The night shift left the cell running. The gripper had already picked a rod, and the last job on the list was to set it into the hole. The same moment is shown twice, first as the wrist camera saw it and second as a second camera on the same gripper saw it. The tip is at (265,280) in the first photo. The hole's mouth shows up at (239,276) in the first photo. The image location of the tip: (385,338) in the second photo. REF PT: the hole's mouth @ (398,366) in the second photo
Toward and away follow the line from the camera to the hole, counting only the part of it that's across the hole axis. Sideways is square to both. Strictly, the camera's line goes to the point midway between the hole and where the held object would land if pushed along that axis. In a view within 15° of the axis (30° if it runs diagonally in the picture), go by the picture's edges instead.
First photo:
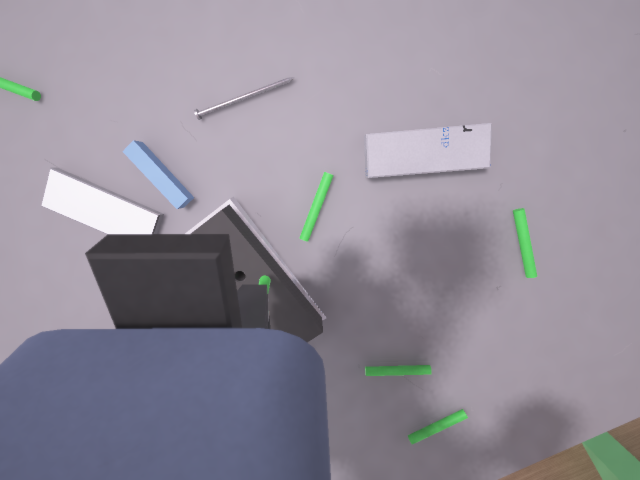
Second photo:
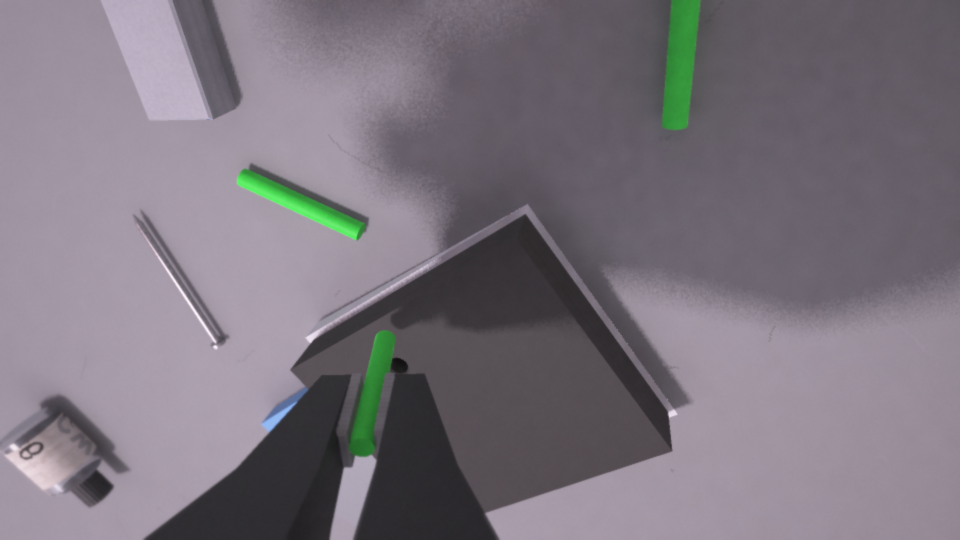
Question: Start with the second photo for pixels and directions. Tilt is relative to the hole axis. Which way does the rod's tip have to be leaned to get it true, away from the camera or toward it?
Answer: Toward
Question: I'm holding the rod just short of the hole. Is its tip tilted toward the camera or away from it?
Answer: Away from the camera.
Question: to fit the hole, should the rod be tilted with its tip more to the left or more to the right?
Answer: right
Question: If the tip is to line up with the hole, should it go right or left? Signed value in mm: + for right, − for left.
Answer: 6
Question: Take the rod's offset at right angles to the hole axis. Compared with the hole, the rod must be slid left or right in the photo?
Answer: Right
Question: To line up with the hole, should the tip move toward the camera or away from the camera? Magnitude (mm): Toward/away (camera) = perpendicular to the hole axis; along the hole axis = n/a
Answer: away, 10 mm
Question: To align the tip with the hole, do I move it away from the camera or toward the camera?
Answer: away
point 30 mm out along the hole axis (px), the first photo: (221,311)
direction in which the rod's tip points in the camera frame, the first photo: [-0.01, -0.49, 0.87]
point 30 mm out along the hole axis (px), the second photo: (348,461)
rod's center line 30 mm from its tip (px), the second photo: (363,438)
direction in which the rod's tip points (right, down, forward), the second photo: [-0.01, -0.49, 0.87]
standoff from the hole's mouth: 5 mm
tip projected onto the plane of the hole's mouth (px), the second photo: (392,326)
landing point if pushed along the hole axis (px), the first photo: (266,275)
